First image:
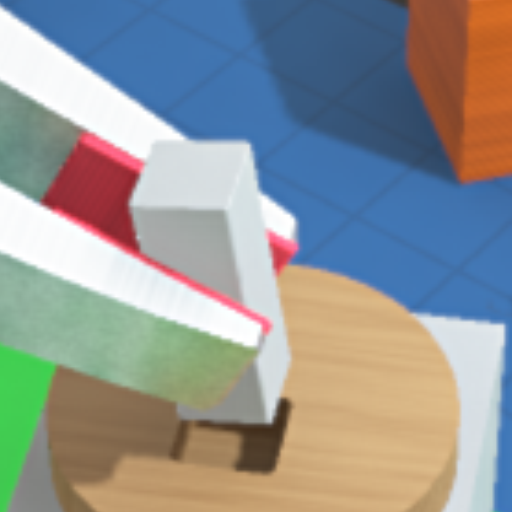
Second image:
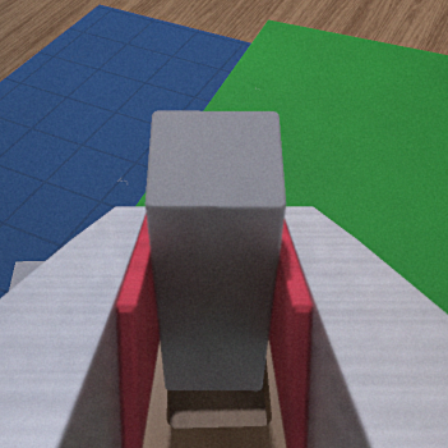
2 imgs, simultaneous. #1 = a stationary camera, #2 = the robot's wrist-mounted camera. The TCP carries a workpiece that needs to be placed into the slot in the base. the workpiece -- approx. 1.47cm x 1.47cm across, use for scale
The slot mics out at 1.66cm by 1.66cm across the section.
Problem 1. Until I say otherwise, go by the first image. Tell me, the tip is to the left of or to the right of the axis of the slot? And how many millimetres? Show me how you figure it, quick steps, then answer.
Tip at (235, 388), slot at (231, 429)
Gap along the axis ≈ 8.6 mm
Pushed straight in, it lands at (236, 427)
Its miss has a component of 4.5 px right
Scale that way ≈ 6.45 px/mm
Offset = 4.5 / 6.45 = 0.7 mm
Answer: 0.7 mm right
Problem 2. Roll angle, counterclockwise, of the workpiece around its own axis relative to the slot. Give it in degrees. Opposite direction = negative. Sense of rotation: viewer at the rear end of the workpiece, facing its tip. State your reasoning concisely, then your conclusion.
Across its tip, its midline runs from (189, 385) to (281, 391)
Matched to the slot, that would run from (188, 386) to (281, 390)
So it's rolled about 2° clockwise
Answer: -2
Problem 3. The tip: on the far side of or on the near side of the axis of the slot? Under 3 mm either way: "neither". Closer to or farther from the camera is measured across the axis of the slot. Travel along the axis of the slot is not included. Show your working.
The first image: tip at (235, 388), slot at (231, 429)
The second image: tip at (213, 347), slot at (218, 381)
Let g be the gap along the axis, d the offset away from the first image's camera, and s the offset to the right in the first image
s ≈ 0.7 mm
In the first image it looks 6.3 mm out along the axis: 0.69 g + 0.73 d = 6.3
In the second image it looks -0.7 mm across the axis (right is positive): -0.97 d - 0.26 s = -0.7
Solving: g = 8.6 mm, d = 0.5 mm
Answer: neither
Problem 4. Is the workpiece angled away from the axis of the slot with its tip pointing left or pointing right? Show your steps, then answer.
Tip at (235, 388)
30 mm back along its center line: (204, 242)
If it were straight, that would be at (230, 243)
The difference has a component of 26.1 px left
At about 6.88 px/mm, that's 26.1 / 6.88 = 3.8 mm
Its rear end leans asin(3.8 / 30) = 7° that way, so its tip points right
Answer: right
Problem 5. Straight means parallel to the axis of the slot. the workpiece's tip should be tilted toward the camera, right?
no
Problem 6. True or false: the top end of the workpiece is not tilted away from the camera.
False
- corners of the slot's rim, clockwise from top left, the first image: (190, 385), (294, 399), (274, 475), (168, 461)
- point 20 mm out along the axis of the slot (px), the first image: (228, 338)
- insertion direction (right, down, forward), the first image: [0.02, 0.70, 0.71]
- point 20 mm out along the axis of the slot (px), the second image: (218, 303)
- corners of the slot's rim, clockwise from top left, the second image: (168, 340), (264, 338), (272, 425), (166, 428)
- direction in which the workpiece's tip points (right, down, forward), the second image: [-0.01, 0.63, 0.78]
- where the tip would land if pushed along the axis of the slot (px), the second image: (213, 378)
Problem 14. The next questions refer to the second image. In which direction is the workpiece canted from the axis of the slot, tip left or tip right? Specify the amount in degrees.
0 degrees
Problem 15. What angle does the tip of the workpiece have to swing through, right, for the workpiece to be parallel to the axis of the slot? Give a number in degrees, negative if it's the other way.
0
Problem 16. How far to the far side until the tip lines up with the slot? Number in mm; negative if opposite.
-0.5
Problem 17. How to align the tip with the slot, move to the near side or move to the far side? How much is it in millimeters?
0.5 mm to the near side
